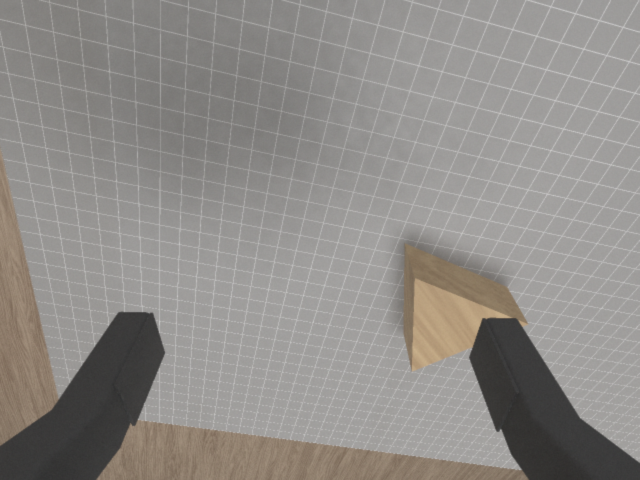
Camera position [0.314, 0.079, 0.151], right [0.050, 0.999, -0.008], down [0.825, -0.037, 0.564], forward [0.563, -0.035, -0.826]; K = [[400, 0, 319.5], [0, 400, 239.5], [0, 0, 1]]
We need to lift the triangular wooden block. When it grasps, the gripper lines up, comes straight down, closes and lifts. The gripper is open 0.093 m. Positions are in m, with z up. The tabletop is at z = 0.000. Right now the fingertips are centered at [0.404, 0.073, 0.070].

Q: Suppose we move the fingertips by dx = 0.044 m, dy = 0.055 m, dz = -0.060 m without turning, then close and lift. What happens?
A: It's held firmly, and lifts cleanly.

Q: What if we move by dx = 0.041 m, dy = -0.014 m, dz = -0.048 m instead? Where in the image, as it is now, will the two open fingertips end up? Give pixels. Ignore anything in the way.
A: [189, 317] and [394, 320]

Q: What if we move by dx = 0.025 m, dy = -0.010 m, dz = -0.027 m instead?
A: [175, 326] and [416, 329]
